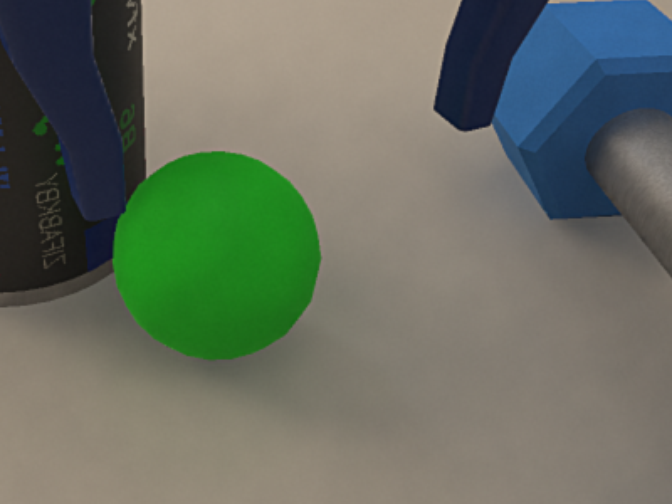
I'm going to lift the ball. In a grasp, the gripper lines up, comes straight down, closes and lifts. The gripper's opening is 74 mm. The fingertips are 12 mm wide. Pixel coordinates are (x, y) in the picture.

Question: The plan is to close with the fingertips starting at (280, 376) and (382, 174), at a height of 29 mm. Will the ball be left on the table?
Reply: Yes.
